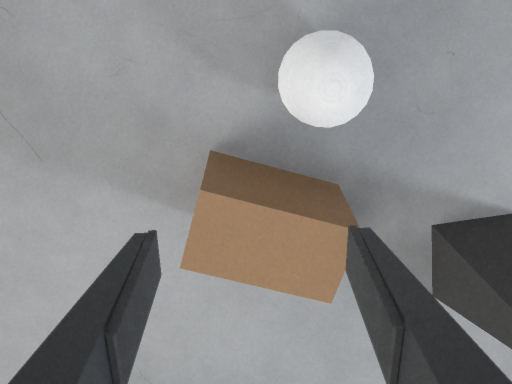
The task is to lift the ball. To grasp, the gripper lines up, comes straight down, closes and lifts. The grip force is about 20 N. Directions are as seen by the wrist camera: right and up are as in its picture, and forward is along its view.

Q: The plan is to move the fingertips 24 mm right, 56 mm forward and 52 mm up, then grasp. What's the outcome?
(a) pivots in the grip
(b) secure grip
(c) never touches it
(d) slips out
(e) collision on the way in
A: c

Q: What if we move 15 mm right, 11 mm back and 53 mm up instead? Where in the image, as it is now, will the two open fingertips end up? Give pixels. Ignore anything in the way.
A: [211, 36] and [417, 32]

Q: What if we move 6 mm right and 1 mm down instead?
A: [181, 257] and [368, 253]

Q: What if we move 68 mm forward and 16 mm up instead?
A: [194, 191] and [314, 188]

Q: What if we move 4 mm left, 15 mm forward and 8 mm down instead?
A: [155, 273] and [322, 269]

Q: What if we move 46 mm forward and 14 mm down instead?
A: [185, 274] and [321, 271]

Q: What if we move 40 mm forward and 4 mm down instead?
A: [183, 248] and [324, 245]
